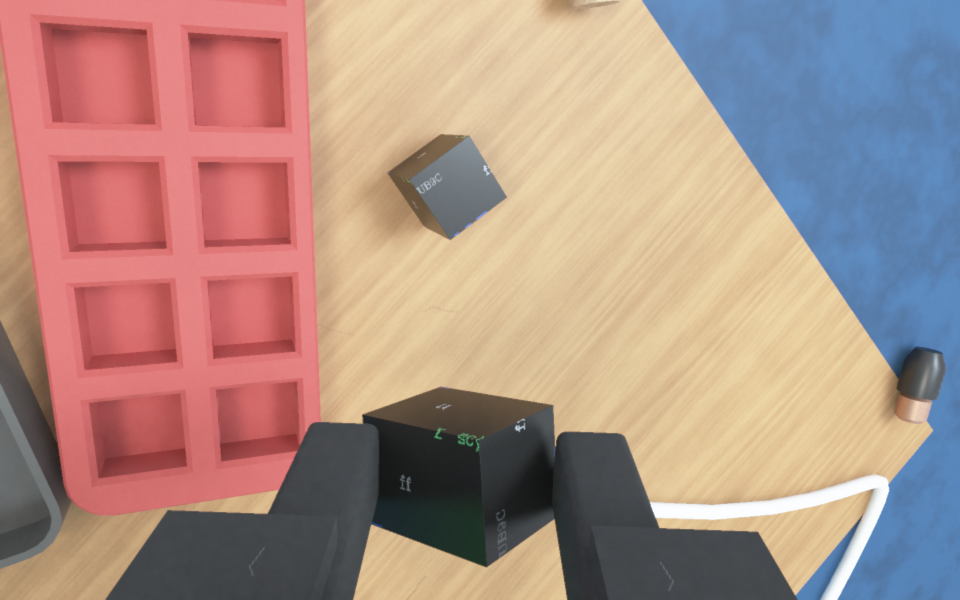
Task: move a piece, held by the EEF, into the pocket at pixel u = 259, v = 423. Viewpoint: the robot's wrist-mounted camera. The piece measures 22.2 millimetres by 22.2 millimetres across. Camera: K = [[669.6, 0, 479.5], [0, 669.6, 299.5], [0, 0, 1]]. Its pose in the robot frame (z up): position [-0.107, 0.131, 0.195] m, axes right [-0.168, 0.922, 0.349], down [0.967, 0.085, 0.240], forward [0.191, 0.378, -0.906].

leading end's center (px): [407, 452]
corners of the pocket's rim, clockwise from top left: [215, 391], [297, 383], [301, 452], [221, 464]
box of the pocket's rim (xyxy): [215, 383, 301, 464]
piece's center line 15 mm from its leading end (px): [463, 466]
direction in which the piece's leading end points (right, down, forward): [-0.77, -0.04, 0.63]
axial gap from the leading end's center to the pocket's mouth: 81.6 mm
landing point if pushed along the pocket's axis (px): [342, 336]
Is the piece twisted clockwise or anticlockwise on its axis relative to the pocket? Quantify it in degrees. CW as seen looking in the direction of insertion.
0°
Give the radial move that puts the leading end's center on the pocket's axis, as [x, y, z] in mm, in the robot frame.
[29.7, -22.0, 0.0]
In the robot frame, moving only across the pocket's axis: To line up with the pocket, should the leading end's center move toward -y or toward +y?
-y
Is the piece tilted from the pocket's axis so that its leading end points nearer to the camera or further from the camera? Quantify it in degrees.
further, 1°
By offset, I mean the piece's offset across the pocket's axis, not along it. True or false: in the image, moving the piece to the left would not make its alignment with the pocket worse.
True
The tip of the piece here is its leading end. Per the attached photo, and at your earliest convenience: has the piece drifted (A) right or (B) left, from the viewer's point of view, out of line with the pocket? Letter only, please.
A
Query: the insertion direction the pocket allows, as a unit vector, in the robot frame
[0.00, 0.00, -1.00]
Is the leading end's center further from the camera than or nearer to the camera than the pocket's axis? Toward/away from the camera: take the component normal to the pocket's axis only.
nearer
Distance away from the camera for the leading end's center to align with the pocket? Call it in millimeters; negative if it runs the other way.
+19.2
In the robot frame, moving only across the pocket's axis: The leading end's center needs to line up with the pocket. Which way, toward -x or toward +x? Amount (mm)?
+x, 29.7 mm
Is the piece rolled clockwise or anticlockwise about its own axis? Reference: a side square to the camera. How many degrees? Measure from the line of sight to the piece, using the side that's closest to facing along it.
anticlockwise, 28°
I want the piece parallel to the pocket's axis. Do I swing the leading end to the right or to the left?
right
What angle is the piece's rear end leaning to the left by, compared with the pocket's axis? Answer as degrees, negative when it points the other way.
-32
